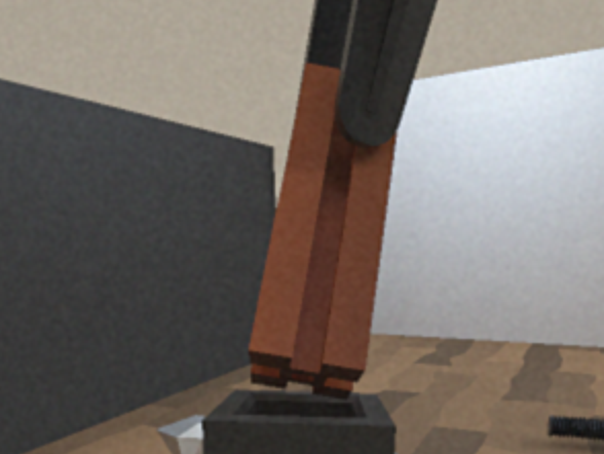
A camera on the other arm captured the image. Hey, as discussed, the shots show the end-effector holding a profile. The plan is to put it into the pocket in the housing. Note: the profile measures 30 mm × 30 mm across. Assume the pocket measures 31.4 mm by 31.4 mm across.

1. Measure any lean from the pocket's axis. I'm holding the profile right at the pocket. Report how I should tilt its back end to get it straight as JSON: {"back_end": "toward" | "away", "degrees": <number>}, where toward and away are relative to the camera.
{"back_end": "toward", "degrees": 25.3}
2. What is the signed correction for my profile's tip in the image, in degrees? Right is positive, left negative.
7.8°
